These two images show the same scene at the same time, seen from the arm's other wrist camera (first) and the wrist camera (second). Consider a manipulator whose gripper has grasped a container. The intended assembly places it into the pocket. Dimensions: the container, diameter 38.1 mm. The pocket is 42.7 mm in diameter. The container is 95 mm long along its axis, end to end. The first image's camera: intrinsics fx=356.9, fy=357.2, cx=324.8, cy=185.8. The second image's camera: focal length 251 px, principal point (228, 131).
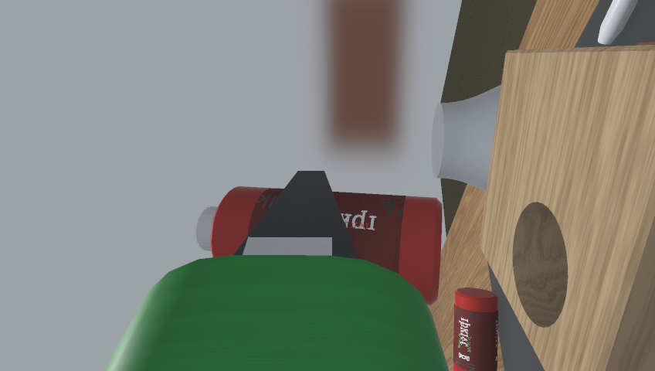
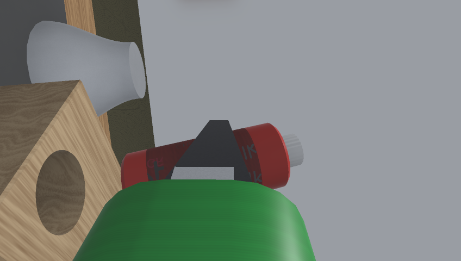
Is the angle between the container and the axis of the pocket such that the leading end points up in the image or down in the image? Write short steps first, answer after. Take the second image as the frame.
Leading end at (131, 189)
50 mm back along its center line: (222, 167)
If it were straight, that would be at (224, 178)
The difference has a component of 11.8 px up in the image
At about 1.82 px/mm, that's 11.8 / 1.82 = 6.5 mm
Its rear end leans asin(6.5 / 50) = 7° that way, so its leading end points down in the image
=> Down
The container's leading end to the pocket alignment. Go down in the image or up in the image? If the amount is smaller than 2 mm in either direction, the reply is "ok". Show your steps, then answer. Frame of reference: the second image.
Leading end at (131, 189), pocket at (64, 191)
Gap along the axis ≈ 33.2 mm
Pushed straight in, it lands at (66, 196)
Its miss has a component of 5.8 px down in the image
Scale that way ≈ 1.97 px/mm
Offset = 5.8 / 1.97 = 2.9 mm
=> Up
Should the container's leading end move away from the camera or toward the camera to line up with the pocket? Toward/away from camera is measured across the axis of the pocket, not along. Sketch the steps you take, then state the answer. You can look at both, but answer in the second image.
The second image: leading end at (131, 189), pocket at (64, 191)
The first image: leading end at (439, 251), pocket at (535, 262)
Let g be the gap along the axis, d the offset away from the second image's camera, and s the offset downward in the second image
s ≈ 2.9 mm
In the second image it looks 29.8 mm out along the axis: 0.87 g + 0.49 d - 0.01 s = 29.8
In the first image it looks -2.3 mm across the axis (down is positive): -0.99 d - 0.16 s = -2.3
Solving: g = 33.2 mm, d = 1.9 mm
=> Toward
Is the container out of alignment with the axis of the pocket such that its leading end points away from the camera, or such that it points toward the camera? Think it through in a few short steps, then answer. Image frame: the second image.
If it were straight, the container would be seen about 72° from end-on
It's seen about 77° from end-on
Its rear end leans 77 - 72 = 5° away from the camera, so its leading end points toward the camera
=> Toward
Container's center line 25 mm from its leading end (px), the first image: (370, 244)
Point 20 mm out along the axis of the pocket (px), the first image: (475, 259)
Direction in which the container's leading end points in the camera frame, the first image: [0.96, 0.05, -0.28]
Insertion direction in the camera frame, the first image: [0.99, 0.03, -0.14]
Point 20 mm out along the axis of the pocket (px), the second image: (104, 186)
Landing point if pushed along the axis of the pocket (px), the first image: (538, 256)
